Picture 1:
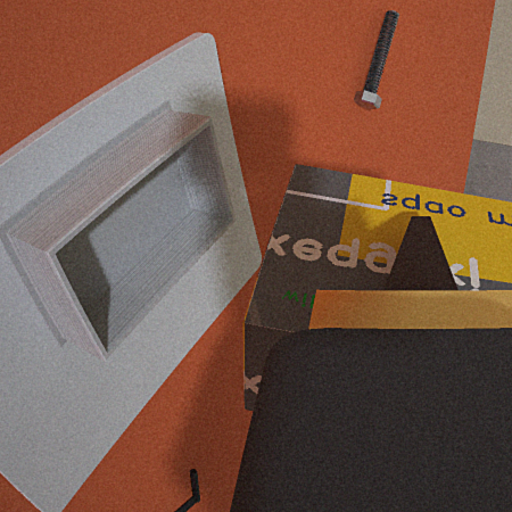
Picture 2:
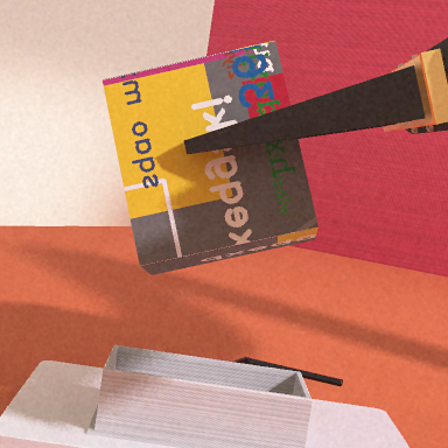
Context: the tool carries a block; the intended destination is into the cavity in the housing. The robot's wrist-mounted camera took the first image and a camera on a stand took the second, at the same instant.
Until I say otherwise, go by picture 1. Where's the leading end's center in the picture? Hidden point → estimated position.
(269, 277)
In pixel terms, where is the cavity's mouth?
(157, 234)
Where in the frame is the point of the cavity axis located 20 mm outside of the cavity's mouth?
(212, 252)
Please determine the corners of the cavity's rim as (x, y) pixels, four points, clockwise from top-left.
(55, 253), (209, 125), (233, 219), (107, 353)
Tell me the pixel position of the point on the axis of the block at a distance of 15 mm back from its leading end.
(331, 288)
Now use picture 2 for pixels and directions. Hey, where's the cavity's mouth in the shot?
(207, 370)
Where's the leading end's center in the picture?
(230, 252)
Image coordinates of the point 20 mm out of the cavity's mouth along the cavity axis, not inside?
(216, 309)
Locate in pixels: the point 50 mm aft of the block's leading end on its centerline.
(198, 104)
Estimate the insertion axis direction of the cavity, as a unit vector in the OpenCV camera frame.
[-0.14, 0.99, 0.09]
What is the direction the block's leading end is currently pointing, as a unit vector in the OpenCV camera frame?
[0.20, 0.97, -0.15]
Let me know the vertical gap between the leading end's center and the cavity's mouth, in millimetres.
38.8 mm
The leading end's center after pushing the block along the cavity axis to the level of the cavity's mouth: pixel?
(213, 370)
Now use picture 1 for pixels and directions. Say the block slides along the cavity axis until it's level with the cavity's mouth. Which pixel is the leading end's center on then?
(153, 240)
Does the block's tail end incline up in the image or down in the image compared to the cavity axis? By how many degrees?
Up, 6°
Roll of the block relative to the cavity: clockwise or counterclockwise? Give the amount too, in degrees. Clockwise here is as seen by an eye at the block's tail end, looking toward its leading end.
Clockwise, 4°
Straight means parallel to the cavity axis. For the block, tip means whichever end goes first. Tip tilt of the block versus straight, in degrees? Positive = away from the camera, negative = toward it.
-23°
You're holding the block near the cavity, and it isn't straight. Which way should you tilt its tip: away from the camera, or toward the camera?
away
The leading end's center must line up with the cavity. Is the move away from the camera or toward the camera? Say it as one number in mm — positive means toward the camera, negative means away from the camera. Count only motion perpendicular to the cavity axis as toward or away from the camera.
-0.7
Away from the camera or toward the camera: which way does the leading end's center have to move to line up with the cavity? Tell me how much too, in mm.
Away, 0.7 mm
